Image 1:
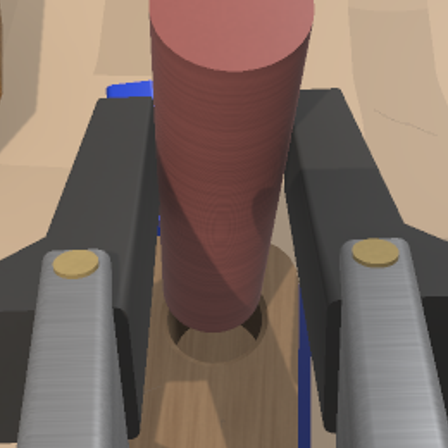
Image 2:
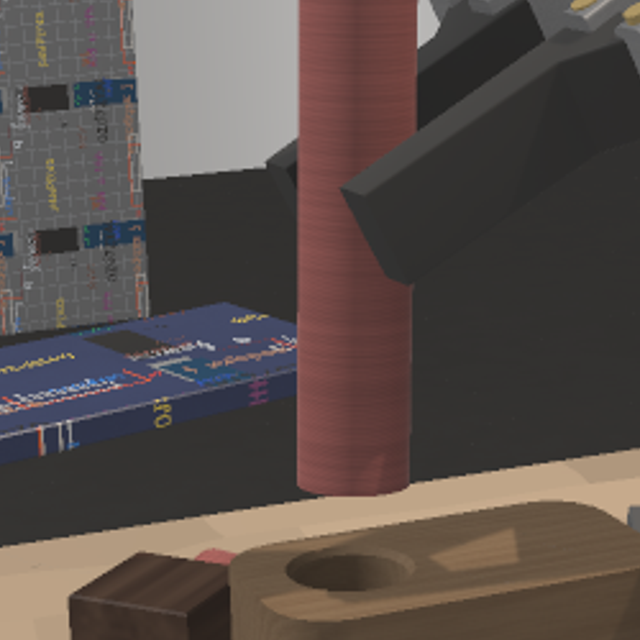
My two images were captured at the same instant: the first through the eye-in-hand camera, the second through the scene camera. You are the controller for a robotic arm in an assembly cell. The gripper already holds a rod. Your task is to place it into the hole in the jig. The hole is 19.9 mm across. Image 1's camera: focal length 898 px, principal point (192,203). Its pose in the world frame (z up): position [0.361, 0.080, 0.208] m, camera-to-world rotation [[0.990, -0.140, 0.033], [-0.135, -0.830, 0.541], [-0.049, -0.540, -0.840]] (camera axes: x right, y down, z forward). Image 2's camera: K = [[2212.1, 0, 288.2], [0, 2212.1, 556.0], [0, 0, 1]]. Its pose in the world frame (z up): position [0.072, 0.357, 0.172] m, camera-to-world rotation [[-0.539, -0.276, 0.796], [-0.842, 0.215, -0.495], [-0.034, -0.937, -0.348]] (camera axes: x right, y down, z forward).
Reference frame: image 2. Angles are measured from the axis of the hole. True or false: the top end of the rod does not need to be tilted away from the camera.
True

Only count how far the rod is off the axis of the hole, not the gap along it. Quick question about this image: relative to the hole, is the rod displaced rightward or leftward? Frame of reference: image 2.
It's displaced rightward.

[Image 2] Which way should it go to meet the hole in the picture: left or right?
Left
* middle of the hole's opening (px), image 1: (214,316)
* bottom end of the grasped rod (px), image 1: (212,286)
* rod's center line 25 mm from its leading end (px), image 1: (216,227)
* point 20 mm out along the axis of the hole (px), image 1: (211,270)
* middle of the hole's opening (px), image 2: (350,568)
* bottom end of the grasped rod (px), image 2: (353,483)
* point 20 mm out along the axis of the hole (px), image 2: (347,457)
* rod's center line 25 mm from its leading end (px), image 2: (354,337)
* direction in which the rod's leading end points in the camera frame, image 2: [0.00, 0.96, 0.27]
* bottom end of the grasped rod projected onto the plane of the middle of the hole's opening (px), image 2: (355,567)
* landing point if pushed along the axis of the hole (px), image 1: (214,320)
